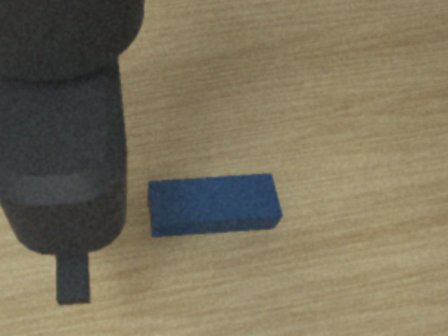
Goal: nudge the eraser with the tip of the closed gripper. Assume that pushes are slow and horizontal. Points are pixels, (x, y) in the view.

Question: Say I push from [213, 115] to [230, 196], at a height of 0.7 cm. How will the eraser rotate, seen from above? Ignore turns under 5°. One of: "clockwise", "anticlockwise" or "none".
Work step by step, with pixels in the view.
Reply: In the view, it goes mostly down.
The center of mass is at [211, 205].
The push's line passes right of the center of mass.
Pushing down, right of the center of mass, turns it clockwise.
Answer: clockwise
